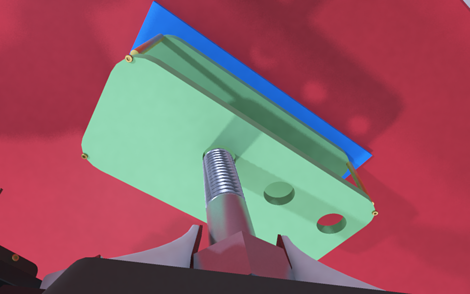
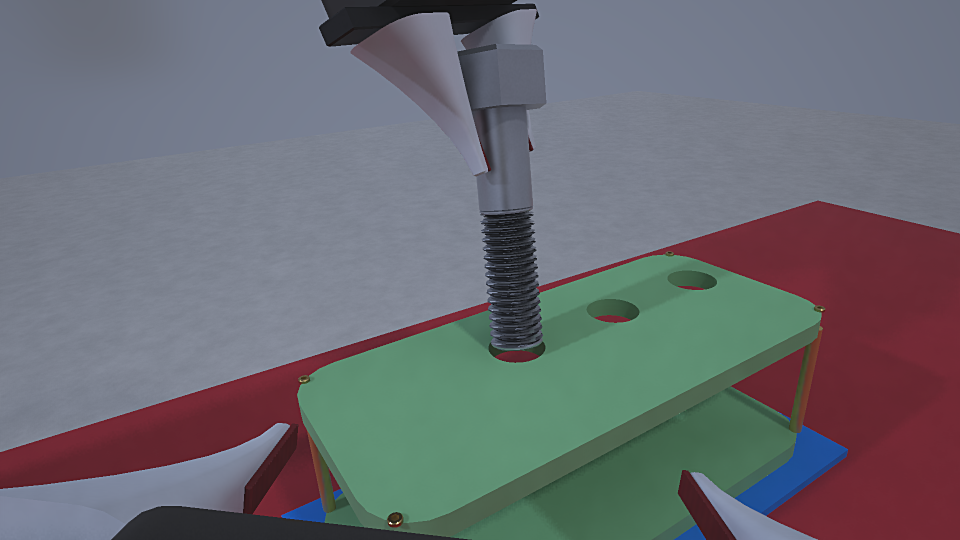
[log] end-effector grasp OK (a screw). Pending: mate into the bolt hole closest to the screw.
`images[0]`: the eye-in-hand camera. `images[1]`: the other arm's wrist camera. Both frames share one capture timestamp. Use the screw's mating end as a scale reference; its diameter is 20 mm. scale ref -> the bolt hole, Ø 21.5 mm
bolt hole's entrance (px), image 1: (219, 159)
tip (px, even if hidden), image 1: (218, 161)
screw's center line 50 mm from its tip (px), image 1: (226, 210)
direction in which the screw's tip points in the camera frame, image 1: [-0.14, -0.41, 0.90]
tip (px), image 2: (517, 343)
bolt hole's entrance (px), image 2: (516, 347)
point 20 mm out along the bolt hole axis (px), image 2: (515, 299)
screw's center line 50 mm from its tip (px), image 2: (506, 209)
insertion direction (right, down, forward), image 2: [0.05, 0.92, 0.40]
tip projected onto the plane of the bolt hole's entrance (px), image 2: (517, 348)
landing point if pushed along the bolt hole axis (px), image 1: (218, 159)

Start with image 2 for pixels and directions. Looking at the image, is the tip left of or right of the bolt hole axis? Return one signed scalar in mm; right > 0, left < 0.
+0.2

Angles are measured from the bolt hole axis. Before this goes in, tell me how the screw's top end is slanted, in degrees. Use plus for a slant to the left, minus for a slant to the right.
+3°

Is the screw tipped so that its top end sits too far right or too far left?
left

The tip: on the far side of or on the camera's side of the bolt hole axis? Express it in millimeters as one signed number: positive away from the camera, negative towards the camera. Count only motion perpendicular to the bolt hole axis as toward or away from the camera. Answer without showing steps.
-0.7

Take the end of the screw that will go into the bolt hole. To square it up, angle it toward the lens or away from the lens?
Away from the lens

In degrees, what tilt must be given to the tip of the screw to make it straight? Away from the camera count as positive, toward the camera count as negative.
+13°
